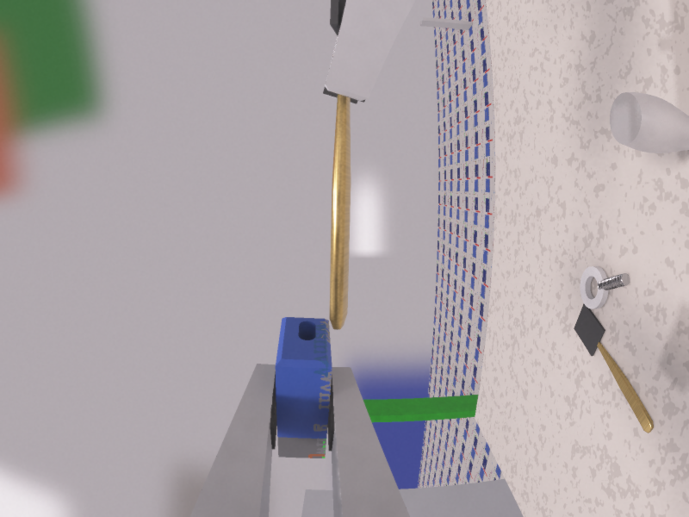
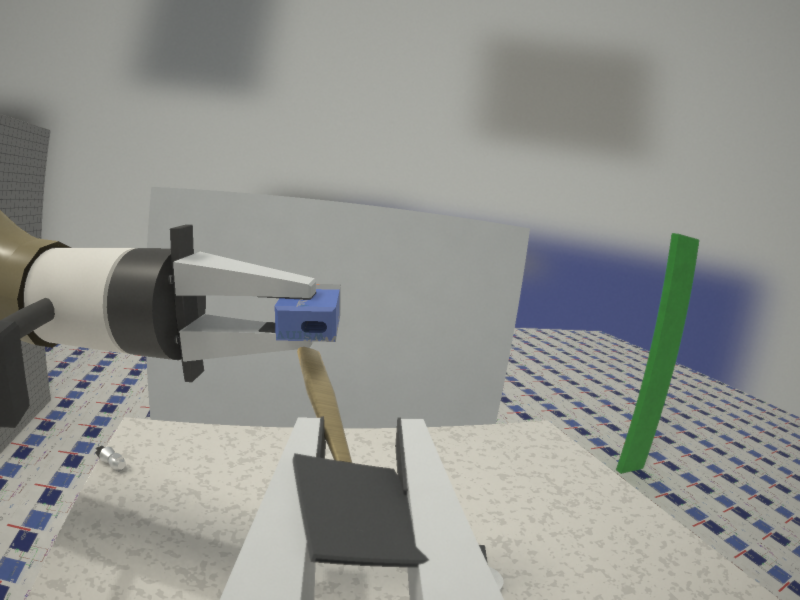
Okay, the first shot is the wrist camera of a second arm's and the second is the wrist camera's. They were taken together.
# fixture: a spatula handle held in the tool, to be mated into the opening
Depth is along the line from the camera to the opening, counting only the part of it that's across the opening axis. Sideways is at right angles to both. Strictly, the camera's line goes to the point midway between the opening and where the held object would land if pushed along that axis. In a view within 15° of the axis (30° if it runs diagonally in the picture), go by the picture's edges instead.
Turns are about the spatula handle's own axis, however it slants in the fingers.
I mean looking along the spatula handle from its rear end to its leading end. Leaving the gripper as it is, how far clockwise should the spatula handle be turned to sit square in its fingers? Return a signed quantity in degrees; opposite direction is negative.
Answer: -18
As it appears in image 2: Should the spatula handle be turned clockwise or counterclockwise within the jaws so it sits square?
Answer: counterclockwise
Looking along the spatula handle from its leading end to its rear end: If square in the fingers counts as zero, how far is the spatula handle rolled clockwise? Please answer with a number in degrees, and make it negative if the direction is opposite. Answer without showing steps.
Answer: -18
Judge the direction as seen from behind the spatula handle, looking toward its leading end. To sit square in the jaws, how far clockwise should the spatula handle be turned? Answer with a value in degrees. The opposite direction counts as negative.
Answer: -18
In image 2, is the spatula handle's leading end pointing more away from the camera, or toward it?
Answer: away
